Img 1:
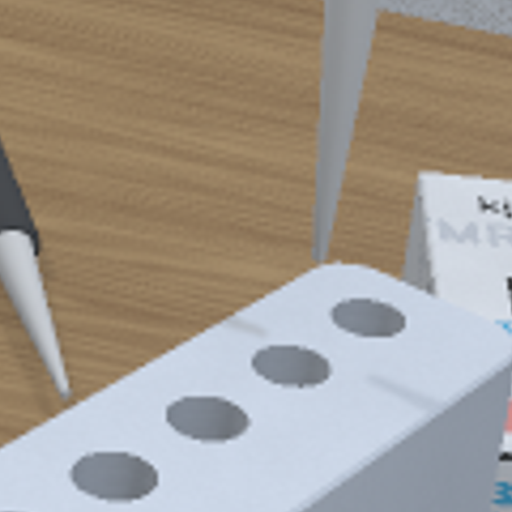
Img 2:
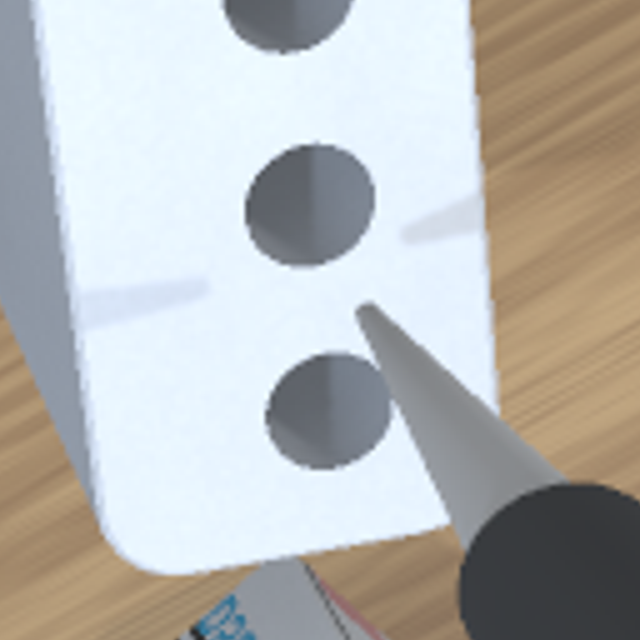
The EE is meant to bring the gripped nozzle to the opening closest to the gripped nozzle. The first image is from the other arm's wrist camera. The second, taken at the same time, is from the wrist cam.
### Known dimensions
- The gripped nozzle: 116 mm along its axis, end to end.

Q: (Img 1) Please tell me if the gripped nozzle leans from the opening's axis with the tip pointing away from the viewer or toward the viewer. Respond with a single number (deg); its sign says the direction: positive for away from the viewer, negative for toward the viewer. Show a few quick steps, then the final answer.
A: Tip at [318, 258]
20 mm back along its center line: [339, 100]
If it were straight, that would be at [342, 92]
The difference has a component of 7.6 px toward the viewer
At about 3.83 px/mm, that's 7.6 / 3.83 = 2.0 mm
Its back end leans asin(2.0 / 20) = 6° that way, so its tip points away from the viewer
So: 6
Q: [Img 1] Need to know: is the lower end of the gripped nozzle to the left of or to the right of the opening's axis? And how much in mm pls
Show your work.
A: Tip at [318, 258], opening at [291, 365]
Gap along the axis ≈ 12.1 mm
Pushed straight in, it lands at [305, 354]
Its miss has a component of 11.8 px to the right
Scale that way ≈ 9.05 px/mm
Offset = 11.8 / 9.05 = 1.3 mm
So: right, 1.3 mm
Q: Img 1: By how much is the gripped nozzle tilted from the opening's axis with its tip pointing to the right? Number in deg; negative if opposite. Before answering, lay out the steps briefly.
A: Tip at [318, 258]
20 mm back along its center line: [339, 100]
If it were straight, that would be at [342, 92]
The difference has a component of 1.9 px to the left
At about 9.43 px/mm, that's 1.9 / 9.43 = 0.2 mm
Its back end leans asin(0.2 / 20) = 1° that way, so its tip points to the right
So: 1
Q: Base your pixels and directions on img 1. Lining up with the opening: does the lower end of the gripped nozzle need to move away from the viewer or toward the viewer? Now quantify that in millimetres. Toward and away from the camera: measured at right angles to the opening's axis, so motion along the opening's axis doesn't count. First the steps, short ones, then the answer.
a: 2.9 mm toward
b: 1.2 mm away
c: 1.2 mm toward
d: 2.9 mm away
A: Img 1: tip at [318, 258], opening at [291, 365]
Img 2: tip at [367, 313], opening at [309, 206]
Let g be the gap along the axis, d the offset away from img 1's camera, and s the offset to the right in img 1
s ≈ 1.3 mm
In img 1 it looks 11.9 mm out along the axis: 0.86 g + 0.5 d = 11.9
In img 2 it looks 7.7 mm out along the axis: 0.41 g + 0.91 d + 0.05 s = 7.7
Solving: g = 12.1 mm, d = 2.9 mm
So: a
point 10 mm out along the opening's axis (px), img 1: [302, 285]
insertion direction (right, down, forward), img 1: [-0.13, 0.93, 0.35]
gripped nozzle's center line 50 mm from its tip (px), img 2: [580, 601]
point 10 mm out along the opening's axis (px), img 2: [348, 257]
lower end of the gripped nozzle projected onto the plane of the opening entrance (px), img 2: [320, 248]
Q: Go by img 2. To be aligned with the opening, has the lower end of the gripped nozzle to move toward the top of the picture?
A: yes
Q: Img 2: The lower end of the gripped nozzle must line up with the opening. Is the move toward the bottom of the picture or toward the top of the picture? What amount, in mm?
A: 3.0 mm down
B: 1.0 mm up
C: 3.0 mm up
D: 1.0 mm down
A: C
